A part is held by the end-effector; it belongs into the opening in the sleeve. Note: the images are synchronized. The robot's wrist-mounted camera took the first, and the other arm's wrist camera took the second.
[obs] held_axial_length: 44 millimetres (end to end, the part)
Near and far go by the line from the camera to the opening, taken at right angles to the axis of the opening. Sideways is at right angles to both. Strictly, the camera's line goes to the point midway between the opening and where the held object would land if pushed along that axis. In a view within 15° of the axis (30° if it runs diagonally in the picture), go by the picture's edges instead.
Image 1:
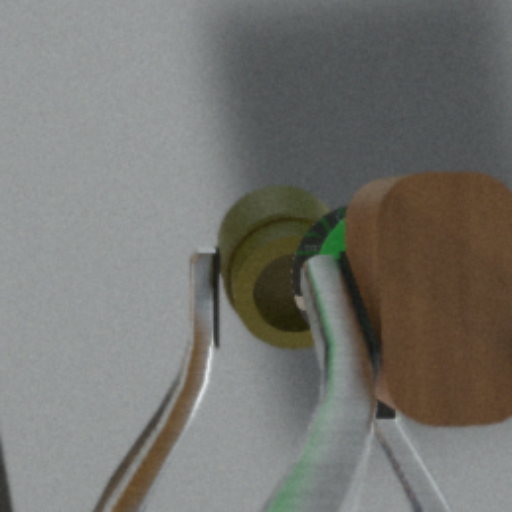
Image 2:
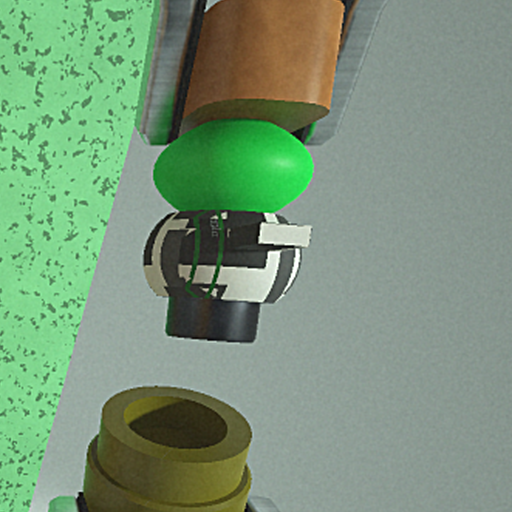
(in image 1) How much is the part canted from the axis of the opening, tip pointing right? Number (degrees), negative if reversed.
-12
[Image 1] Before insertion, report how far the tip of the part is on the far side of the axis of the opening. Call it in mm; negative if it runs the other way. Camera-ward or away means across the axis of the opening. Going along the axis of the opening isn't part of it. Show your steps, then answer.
Image 1: tip at (343, 273), opening at (295, 293)
Image 2: tip at (209, 338), opening at (174, 420)
Let g be the gap along the axis, d the offset away from image 1's camera, and s the offset to the right in image 1
s ≈ 8.9 mm
In image 1 it looks -0.6 mm out along the axis: 0.45 g + 0.89 d - 0.06 s = -0.6
In image 2 it looks 13.5 mm out along the axis: 0.86 g - 0.36 d + 0.35 s = 13.5
Solving: g = 9.9 mm, d = -5.1 mm
Answer: -5.1
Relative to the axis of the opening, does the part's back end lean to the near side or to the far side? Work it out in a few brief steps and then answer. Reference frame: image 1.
Tip at (343, 273)
30 mm back along its center line: (409, 287)
If it were straight, that would be at (392, 370)
The difference has a component of 62.8 px to the near side
At about 6.97 px/mm, that's 62.8 / 6.97 = 9.0 mm
Its back end leans asin(9.0 / 30) = 17° that way, so its tip points to the far side
Answer: near side
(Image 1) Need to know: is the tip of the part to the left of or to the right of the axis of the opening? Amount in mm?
8.9 mm right
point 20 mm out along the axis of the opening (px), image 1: (315, 350)
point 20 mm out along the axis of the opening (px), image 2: (198, 297)
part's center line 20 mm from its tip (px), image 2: (225, 206)
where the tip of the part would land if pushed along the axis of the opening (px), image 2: (197, 393)
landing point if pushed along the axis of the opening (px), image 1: (331, 250)
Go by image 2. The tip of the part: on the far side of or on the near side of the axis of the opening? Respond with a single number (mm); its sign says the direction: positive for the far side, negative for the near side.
9.9
